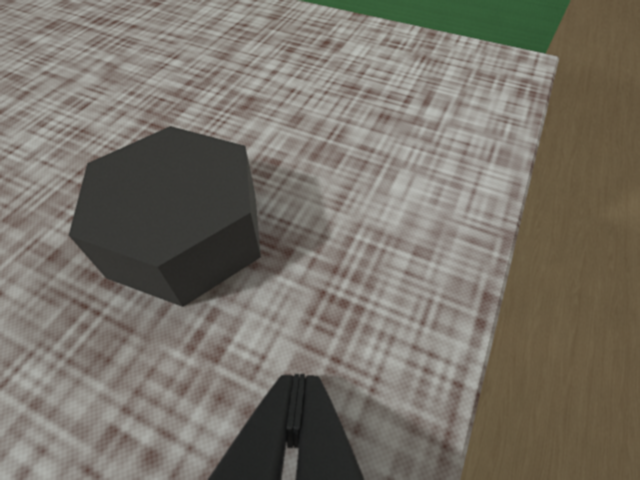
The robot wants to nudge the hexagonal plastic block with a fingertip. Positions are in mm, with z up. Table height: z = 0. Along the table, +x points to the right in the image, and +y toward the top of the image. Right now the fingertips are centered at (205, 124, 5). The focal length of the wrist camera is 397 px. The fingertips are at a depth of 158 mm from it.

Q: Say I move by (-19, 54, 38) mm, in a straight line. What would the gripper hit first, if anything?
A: Nothing

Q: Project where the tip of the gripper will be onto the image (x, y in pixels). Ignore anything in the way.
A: (251, 217)

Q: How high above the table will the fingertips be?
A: 43 mm

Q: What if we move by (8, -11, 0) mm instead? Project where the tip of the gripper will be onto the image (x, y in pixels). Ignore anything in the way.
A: (320, 412)
